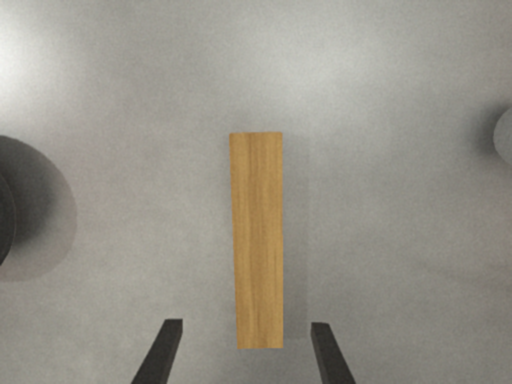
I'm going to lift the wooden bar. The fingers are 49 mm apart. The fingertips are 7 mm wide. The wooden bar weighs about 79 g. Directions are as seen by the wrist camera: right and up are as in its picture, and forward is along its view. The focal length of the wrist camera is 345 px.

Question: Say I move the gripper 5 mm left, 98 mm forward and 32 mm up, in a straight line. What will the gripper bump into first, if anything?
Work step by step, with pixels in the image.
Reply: Path of the gripper's tip: [247, 326] to [244, 220]
Height above the table: 145 mm to 43 mm
Nothing is in the way.
Answer: Nothing

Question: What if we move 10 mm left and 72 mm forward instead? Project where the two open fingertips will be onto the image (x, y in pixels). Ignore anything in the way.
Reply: [191, 277] and [274, 280]

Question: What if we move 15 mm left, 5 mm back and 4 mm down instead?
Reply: [140, 339] and [272, 342]

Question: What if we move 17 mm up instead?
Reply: [183, 279] and [310, 283]

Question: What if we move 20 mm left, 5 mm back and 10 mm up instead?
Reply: [127, 303] and [260, 307]
